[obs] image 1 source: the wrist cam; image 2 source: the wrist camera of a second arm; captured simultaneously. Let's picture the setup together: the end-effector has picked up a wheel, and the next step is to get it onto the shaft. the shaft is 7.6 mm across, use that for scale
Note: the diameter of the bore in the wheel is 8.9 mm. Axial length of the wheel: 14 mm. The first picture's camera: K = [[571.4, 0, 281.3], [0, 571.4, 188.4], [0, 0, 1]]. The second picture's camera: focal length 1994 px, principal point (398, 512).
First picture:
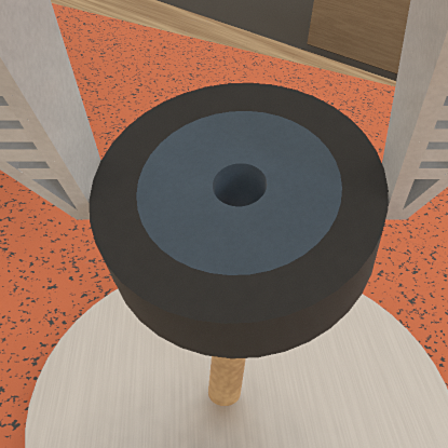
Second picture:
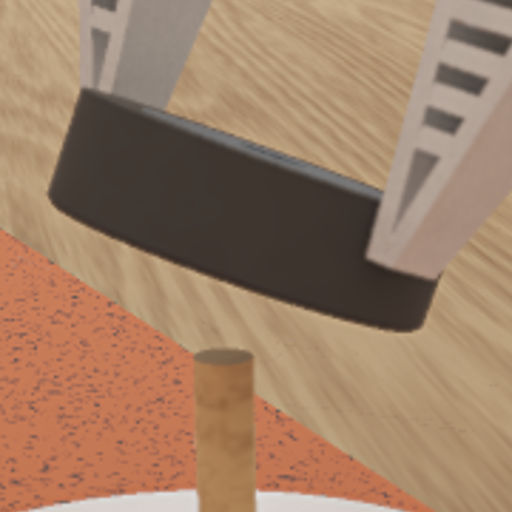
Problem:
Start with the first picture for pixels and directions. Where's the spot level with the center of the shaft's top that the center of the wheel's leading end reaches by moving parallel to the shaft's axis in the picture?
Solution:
(238, 276)

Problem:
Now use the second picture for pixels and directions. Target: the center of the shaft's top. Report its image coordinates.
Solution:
(223, 356)

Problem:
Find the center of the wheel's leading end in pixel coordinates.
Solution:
(235, 266)

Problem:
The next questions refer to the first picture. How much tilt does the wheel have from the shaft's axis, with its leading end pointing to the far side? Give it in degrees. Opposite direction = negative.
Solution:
21

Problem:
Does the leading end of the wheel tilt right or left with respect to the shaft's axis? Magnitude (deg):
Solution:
7 degrees right

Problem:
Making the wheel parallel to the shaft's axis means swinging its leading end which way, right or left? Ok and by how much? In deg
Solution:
7 degrees left

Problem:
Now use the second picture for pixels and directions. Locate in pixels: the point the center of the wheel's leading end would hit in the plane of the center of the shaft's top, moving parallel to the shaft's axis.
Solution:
(237, 353)

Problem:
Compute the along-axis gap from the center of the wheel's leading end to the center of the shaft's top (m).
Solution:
0.0111

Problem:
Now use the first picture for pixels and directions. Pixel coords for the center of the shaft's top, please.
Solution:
(239, 269)

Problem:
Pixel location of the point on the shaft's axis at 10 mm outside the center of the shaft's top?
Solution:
(244, 228)

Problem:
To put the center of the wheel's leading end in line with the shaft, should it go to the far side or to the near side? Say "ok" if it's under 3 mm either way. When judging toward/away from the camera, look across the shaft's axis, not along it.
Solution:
ok

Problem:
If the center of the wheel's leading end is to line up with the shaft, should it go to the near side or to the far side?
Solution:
far side

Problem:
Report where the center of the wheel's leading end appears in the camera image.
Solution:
(244, 231)

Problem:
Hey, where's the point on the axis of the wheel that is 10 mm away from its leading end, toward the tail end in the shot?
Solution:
(241, 199)
